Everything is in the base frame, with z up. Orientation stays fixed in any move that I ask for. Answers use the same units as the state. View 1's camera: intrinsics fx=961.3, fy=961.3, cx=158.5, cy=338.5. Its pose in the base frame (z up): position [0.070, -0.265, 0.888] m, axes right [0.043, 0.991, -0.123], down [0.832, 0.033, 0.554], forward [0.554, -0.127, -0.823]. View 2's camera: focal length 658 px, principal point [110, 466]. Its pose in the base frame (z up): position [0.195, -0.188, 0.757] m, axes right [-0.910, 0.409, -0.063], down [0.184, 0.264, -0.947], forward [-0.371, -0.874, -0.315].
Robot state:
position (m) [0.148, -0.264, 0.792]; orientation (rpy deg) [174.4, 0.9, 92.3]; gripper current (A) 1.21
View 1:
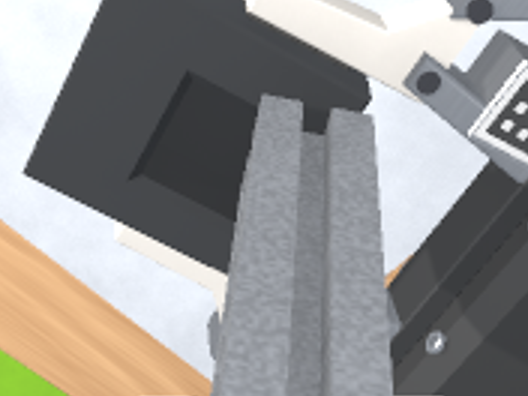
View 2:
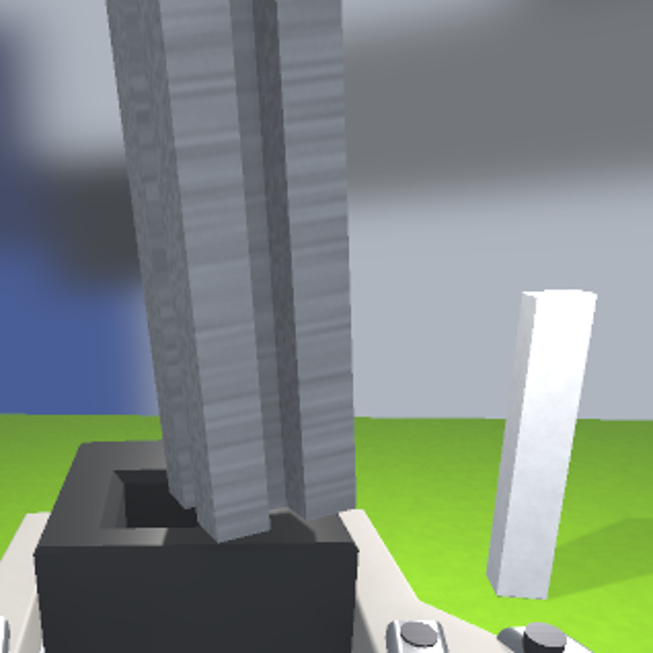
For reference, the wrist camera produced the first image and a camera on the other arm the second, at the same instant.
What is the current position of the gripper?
[0.148, -0.264, 0.792]
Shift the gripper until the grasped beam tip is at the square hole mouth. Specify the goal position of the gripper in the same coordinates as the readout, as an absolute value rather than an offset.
[0.151, -0.281, 0.788]
